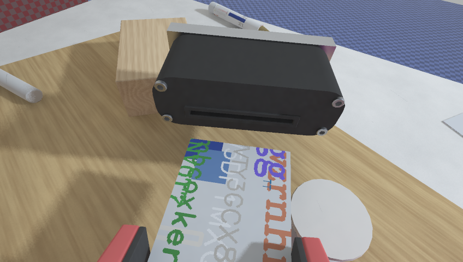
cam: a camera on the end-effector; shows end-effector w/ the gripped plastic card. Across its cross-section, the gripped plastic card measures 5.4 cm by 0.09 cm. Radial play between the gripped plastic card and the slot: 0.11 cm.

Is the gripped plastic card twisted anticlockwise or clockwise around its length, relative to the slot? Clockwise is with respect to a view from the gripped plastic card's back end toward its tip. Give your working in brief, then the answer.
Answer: Across its tip, its midline runs from (193, 138) to (287, 151)
Matched to the slot, that would run from (193, 137) to (287, 153)
So it's rolled about 3° anticlockwise
Final answer: Anticlockwise
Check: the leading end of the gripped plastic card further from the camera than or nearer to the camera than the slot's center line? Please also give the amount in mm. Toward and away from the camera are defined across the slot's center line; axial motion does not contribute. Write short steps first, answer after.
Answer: Tip at (239, 145), slot at (241, 117)
Gap along the axis ≈ 11.5 mm
Pushed straight in, it lands at (240, 129)
Its miss has a component of 11.4 px further from the camera
Scale that way ≈ 1.22 px/mm
Offset = 11.4 / 1.22 = 9.3 mm
Final answer: 9.3 mm further
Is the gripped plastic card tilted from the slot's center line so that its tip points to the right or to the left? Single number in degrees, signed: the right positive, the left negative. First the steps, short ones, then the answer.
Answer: Tip at (239, 145)
50 mm back along its center line: (222, 243)
If it were straight, that would be at (234, 245)
The difference has a component of 12.1 px to the left
At about 2.51 px/mm, that's 12.1 / 2.51 = 4.8 mm
Its back end leans asin(4.8 / 50) = 6° that way, so its tip points to the right
Final answer: 6
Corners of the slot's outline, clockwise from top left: (189, 111), (293, 120), (292, 124), (190, 115)
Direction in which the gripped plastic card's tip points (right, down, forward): [0.16, -0.75, 0.64]
